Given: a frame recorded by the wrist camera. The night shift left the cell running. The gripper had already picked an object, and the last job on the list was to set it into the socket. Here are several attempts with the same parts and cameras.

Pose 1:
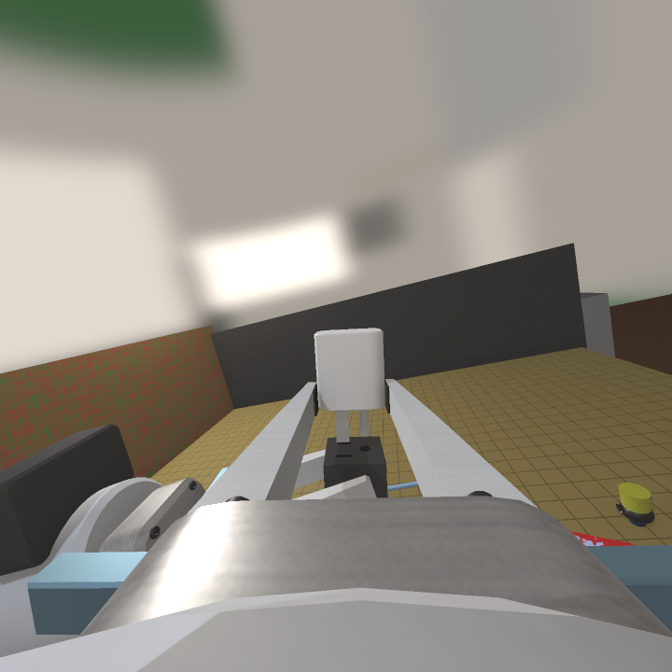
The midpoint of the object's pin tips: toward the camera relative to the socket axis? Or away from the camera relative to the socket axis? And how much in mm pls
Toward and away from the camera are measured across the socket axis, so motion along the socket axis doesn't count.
0.0 mm
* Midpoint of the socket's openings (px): [353, 448]

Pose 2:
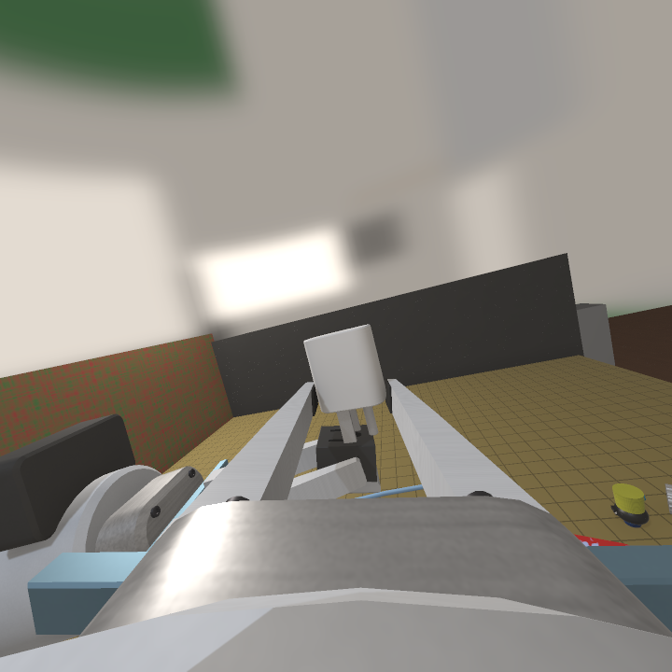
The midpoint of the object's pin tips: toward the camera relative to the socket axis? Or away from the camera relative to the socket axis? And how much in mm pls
Toward, 9.0 mm
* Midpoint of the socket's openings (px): [345, 434]

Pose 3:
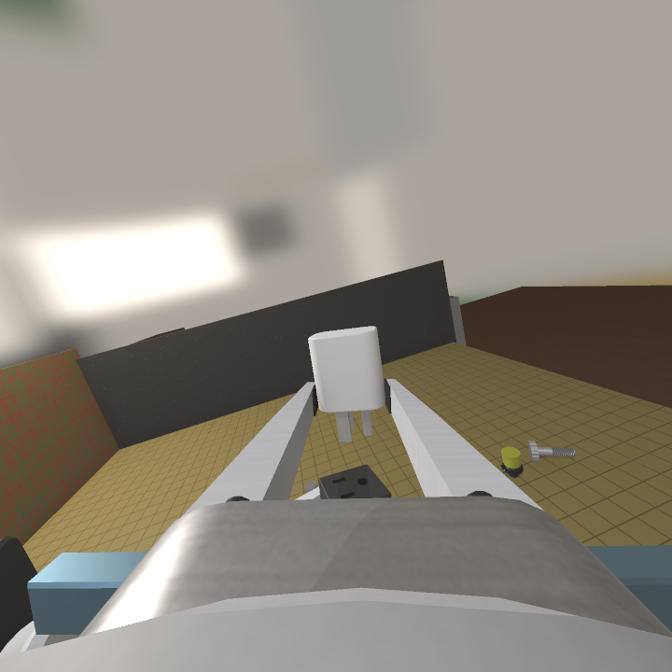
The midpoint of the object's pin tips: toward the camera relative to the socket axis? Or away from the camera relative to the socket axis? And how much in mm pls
Away, 2.2 mm
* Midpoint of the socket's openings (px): [352, 484]

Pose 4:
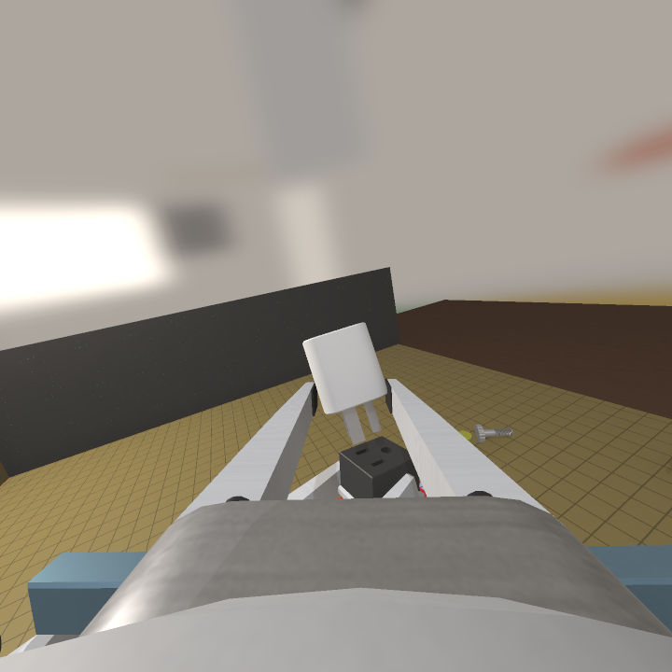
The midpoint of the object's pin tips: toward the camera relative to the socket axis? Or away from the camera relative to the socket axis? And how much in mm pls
Toward, 1.4 mm
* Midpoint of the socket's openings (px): [377, 453]

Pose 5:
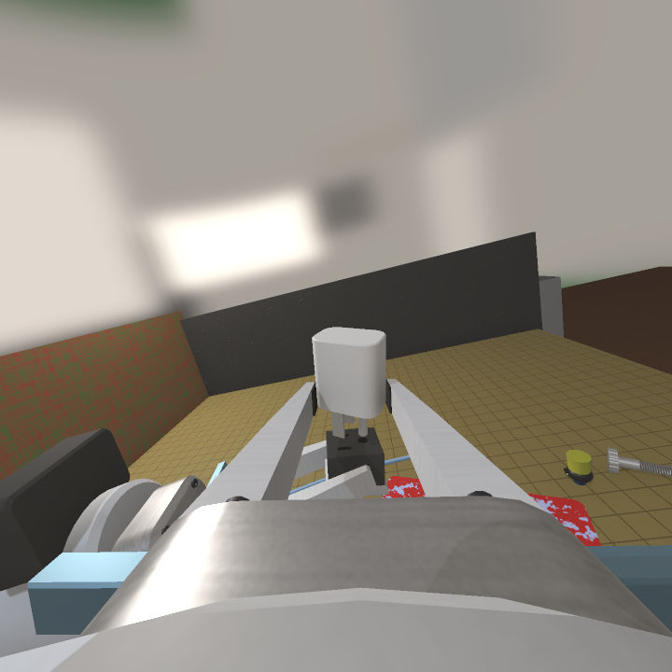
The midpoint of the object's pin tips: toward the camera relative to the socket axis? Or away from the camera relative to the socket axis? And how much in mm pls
Toward, 6.0 mm
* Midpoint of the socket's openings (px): [352, 441]
